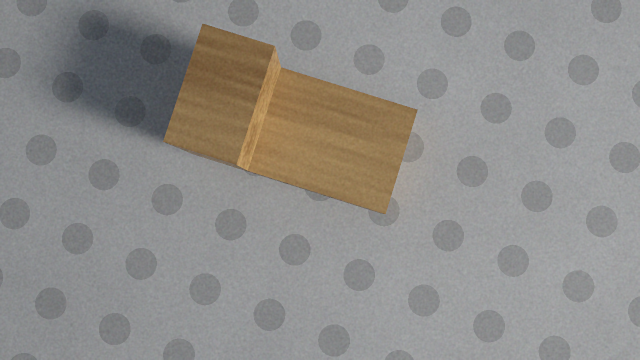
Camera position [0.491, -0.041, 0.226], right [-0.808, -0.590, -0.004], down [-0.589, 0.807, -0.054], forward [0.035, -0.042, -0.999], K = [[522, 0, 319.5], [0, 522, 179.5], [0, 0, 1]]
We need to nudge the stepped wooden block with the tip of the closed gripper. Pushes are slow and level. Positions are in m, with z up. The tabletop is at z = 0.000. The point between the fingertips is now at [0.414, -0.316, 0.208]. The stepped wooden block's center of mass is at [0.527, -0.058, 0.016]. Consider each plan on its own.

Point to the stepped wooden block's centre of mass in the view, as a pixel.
[276, 122]

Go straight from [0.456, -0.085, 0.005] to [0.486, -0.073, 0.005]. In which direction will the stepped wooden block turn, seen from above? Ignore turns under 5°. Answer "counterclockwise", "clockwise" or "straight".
straight

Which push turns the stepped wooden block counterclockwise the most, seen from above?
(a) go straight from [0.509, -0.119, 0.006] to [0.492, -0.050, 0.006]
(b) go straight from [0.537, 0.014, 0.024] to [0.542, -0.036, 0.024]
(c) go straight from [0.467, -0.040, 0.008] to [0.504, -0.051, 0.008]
(c)

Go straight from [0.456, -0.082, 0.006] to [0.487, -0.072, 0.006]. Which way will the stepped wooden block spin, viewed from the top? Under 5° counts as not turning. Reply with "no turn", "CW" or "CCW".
no turn
